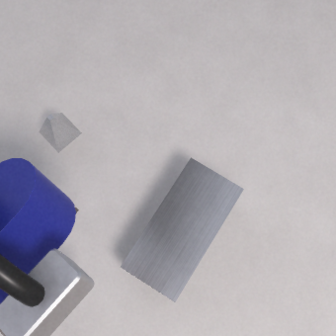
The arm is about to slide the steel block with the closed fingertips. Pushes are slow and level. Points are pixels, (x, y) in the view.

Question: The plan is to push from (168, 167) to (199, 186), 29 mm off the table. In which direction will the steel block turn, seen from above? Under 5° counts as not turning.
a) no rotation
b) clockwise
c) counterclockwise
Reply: b
